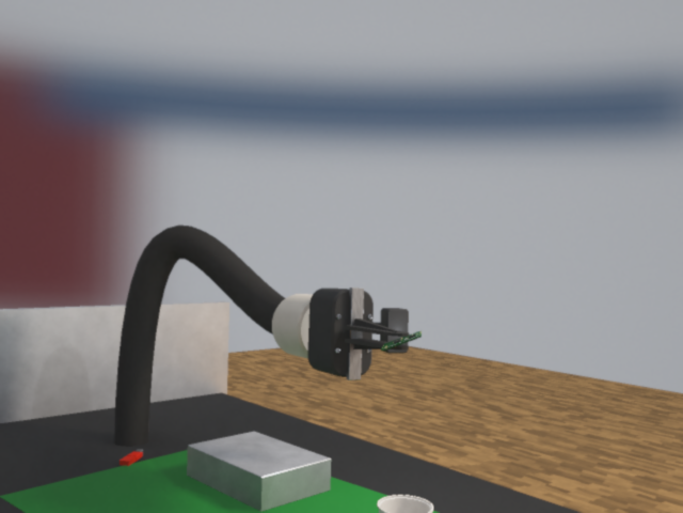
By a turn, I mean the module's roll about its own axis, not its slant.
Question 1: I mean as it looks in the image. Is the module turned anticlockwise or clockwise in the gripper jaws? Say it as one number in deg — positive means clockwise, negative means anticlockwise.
-22.4

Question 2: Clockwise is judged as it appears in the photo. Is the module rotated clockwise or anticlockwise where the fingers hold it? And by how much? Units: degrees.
22.4° anticlockwise

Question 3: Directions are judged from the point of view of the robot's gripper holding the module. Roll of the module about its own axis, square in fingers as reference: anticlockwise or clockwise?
Clockwise
